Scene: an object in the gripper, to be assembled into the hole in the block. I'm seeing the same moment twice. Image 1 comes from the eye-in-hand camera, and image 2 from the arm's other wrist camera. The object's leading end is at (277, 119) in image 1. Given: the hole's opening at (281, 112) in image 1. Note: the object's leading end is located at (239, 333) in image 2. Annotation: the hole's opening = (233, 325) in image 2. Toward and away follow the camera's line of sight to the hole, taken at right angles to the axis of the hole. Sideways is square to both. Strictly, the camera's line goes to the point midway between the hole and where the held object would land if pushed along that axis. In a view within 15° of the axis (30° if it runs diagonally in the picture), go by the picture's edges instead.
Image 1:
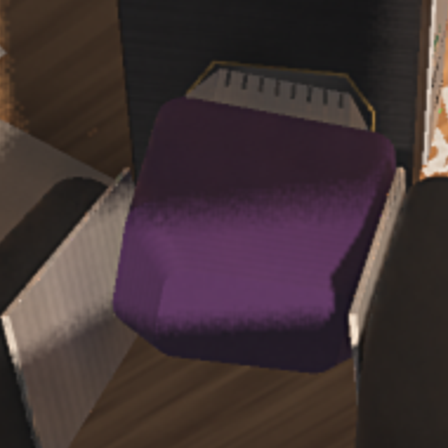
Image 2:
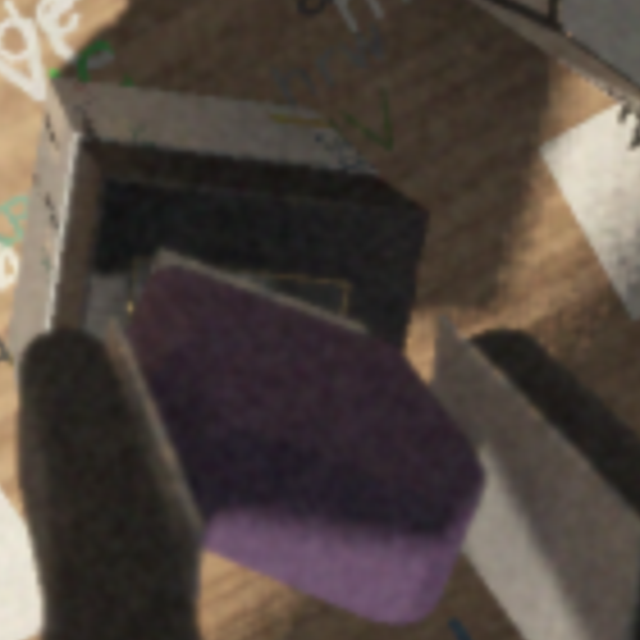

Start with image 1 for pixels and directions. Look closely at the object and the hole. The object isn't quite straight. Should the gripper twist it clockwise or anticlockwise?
anticlockwise
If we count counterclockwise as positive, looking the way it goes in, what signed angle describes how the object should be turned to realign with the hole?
11.7°
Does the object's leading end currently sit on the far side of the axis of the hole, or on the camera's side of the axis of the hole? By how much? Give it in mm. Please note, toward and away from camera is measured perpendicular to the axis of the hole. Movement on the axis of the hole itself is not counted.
0.0 mm
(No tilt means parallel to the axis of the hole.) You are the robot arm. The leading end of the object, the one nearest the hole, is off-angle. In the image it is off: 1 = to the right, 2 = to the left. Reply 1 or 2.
2
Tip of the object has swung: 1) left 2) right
1
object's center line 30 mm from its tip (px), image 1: (258, 280)
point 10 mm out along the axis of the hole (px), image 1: (261, 155)
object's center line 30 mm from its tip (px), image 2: (296, 479)
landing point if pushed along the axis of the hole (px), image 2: (234, 325)
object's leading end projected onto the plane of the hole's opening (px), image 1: (281, 112)
